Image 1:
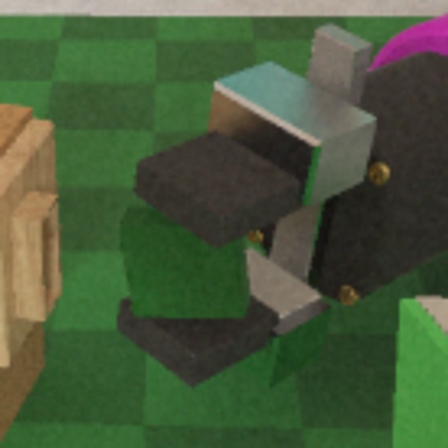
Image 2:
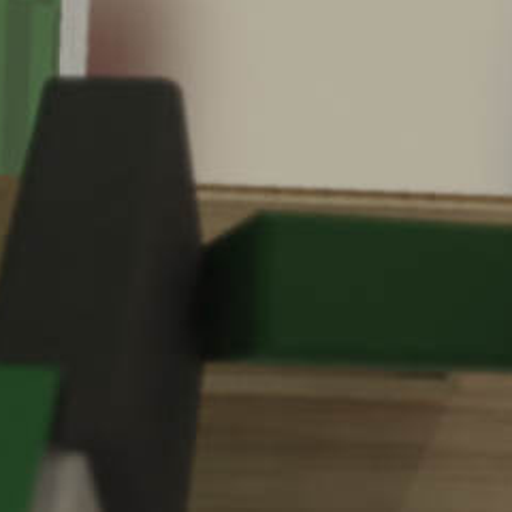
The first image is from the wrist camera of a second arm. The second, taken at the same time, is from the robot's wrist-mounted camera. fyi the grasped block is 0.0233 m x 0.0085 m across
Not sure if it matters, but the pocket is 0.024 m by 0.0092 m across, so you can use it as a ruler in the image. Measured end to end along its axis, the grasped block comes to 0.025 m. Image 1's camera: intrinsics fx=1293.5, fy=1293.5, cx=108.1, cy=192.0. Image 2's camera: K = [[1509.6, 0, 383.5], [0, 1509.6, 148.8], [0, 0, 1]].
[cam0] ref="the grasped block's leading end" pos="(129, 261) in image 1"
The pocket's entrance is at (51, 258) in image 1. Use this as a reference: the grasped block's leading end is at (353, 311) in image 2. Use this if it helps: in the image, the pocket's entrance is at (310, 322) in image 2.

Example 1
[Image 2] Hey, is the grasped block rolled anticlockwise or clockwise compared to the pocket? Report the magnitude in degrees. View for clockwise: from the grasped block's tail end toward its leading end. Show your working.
Across its leading end, its midline runs from (351, 359) to (354, 264)
Matched to the pocket, that would run from (351, 359) to (354, 264)
So it's rolled about 0°
Final answer: 0 degrees

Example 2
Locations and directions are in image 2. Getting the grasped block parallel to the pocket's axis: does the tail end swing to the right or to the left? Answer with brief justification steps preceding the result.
Leading end at (353, 311)
20 mm back along its center line: (429, 296)
If it were straight, that would be at (382, 278)
The difference has a component of 47.3 px to the right
At about 16.02 px/mm, that's 47.3 / 16.02 = 3.0 mm
Its tail end leans asin(3.0 / 20) = 9° that way, so its leading end points to the left
Final answer: Left

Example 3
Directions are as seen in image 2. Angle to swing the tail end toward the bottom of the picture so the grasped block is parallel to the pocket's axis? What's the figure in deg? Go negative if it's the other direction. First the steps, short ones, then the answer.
Leading end at (353, 311)
20 mm back along its center line: (429, 296)
If it were straight, that would be at (382, 278)
The difference has a component of 17.1 px toward the bottom of the picture
At about 16.1 px/mm, that's 17.1 / 16.1 = 1.1 mm
Its tail end leans asin(1.1 / 20) = 3° that way, so its leading end points toward the top of the picture
Final answer: -3

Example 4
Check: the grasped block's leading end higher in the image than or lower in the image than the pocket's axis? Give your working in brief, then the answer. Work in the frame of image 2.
Leading end at (353, 311), pocket at (310, 322)
Gap along the axis ≈ 17.9 mm
Pushed straight in, it lands at (334, 332)
Its miss has a component of 9.2 px toward the bottom of the picture
Scale that way ≈ 11.63 px/mm
Offset = 9.2 / 11.63 = 0.8 mm
Final answer: Lower
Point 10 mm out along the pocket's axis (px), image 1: (93, 265)
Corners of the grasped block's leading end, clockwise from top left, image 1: (125, 210), (140, 294), (132, 312), (117, 227)
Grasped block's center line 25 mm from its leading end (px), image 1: (241, 262)
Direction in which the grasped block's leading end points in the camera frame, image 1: [-0.95, 0.01, 0.30]
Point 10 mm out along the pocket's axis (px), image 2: (318, 311)
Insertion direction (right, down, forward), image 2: [-0.11, 0.20, 0.97]
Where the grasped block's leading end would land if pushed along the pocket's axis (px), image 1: (52, 249)
